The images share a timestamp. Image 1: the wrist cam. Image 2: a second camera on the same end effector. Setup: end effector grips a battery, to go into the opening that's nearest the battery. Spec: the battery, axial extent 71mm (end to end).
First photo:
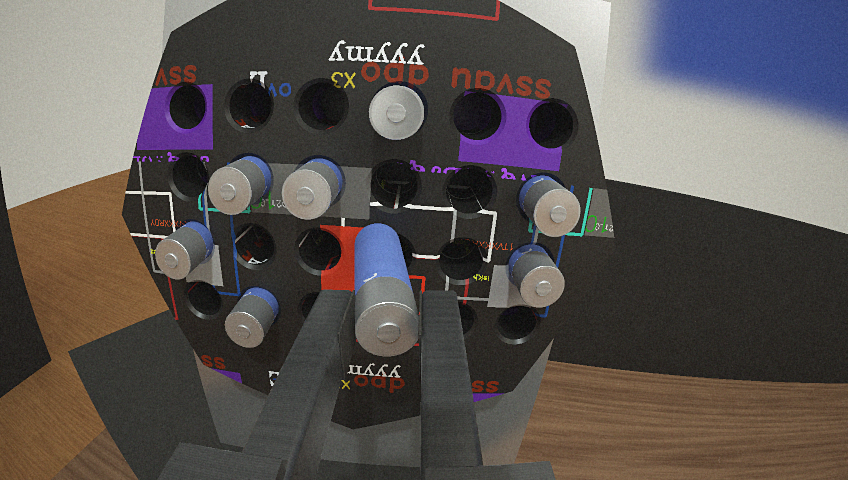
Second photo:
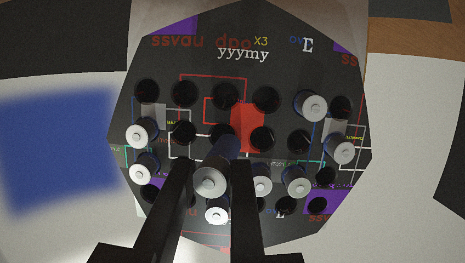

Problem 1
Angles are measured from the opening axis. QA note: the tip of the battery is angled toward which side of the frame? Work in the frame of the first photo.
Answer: Left
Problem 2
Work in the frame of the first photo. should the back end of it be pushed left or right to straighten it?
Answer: left
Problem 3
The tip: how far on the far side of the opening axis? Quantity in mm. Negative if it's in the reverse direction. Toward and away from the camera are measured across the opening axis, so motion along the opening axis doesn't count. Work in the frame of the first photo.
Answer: -6
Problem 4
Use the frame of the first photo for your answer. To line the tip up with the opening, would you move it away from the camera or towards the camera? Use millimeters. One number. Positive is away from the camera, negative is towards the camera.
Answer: +6
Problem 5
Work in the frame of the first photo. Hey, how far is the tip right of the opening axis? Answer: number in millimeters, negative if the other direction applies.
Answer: -7
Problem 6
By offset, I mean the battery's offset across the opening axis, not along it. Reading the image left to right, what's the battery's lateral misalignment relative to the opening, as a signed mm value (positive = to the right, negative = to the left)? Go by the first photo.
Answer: -7 mm
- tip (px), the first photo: (377, 244)
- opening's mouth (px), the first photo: (389, 257)
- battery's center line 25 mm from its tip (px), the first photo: (380, 268)
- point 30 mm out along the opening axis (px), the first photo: (385, 286)
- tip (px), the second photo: (229, 145)
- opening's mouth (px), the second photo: (222, 135)
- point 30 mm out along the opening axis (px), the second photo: (220, 147)
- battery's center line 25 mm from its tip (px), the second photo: (223, 155)
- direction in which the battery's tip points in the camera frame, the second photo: [0.15, -0.26, 0.95]
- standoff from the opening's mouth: 3 mm
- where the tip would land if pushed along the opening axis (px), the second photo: (229, 144)
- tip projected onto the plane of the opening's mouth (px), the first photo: (377, 242)
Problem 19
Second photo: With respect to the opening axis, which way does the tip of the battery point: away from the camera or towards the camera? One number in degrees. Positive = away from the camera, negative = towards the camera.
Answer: +0.4
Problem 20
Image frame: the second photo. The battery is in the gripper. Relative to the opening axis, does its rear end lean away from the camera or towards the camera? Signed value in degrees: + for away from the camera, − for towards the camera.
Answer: -0.4
